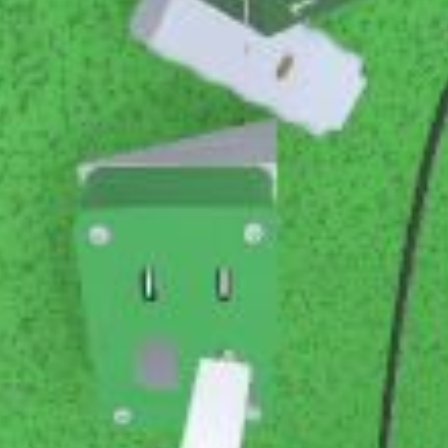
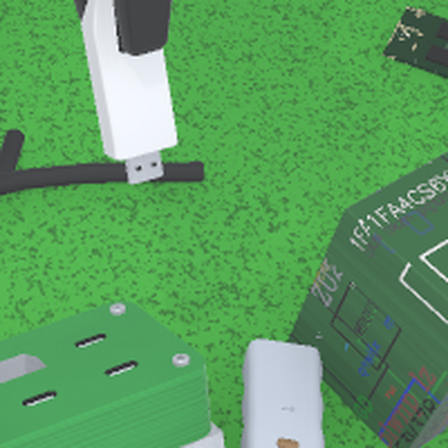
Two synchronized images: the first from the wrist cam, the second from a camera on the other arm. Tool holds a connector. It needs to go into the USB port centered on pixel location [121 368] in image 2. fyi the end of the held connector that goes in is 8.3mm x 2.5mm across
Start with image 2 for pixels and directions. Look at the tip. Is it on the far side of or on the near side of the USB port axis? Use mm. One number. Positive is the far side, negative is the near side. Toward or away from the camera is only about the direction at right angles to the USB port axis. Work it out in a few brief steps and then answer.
Image 2: tip at (146, 179), USB port at (121, 368)
Image 1: tip at (226, 369), USB port at (223, 284)
Let g be the gap along the axis, d the offset away from image 2's camera, and s the offset to the right in image 2
s ≈ 11.1 mm
In image 2 it looks 41.6 mm out along the axis: 0.85 g + 0.52 d - 0.01 s = 41.6
In image 1 it looks 0.4 mm across the axis (right is positive): -0.9 d + 0.43 s = 0.4
Solving: g = 46.1 mm, d = 4.9 mm
So: 4.9
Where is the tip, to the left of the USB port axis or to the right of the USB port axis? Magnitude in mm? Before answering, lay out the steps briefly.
Tip at (146, 179), USB port at (121, 368)
Gap along the axis ≈ 46.0 mm
Pushed straight in, it lands at (166, 352)
Its miss has a component of 46.2 px right
Scale that way ≈ 4.15 px/mm
Offset = 46.2 / 4.15 = 11.1 mm
So: 11.1 mm right
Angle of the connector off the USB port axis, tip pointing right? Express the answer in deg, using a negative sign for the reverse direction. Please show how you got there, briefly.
Tip at (146, 179)
20 mm back along its center line: (131, 94)
If it were straight, that would be at (136, 95)
The difference has a component of 4.8 px left
At about 4.58 px/mm, that's 4.8 / 4.58 = 1.0 mm
Its tail end leans asin(1.0 / 20) = 3° that way, so its tip points right
So: 3
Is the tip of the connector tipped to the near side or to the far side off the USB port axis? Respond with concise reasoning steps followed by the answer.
Tip at (146, 179)
20 mm back along its center line: (131, 94)
If it were straight, that would be at (136, 95)
The difference has a component of 3.0 px to the far side
At about 1.4 px/mm, that's 3.0 / 1.4 = 2.1 mm
Its tail end leans asin(2.1 / 20) = 6° that way, so its tip points to the near side
So: Near side
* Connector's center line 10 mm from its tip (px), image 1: (220, 406)
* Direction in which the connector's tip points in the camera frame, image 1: [0.10, -0.68, 0.73]
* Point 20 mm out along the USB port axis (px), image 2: (111, 295)
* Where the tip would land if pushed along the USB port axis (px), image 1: (225, 234)
